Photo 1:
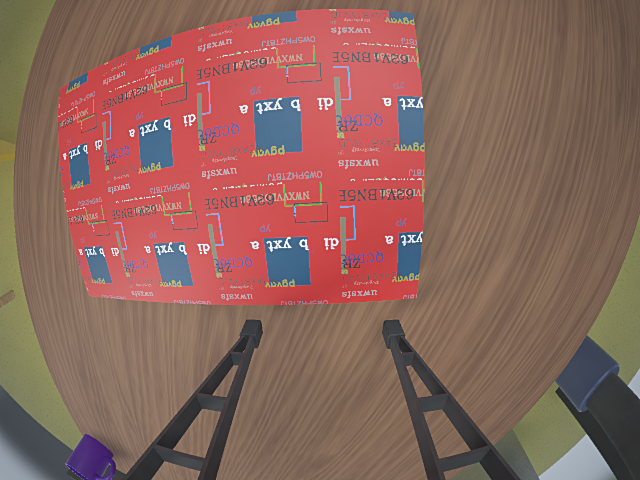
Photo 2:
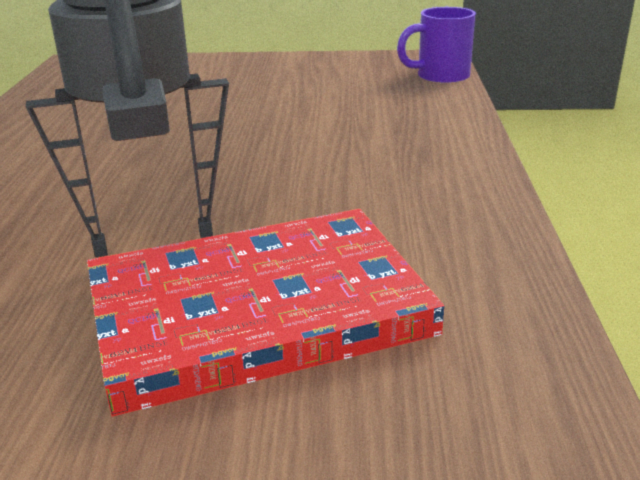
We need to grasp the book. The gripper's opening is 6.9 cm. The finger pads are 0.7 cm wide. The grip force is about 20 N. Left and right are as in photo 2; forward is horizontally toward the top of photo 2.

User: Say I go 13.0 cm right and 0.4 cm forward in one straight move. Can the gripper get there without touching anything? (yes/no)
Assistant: no
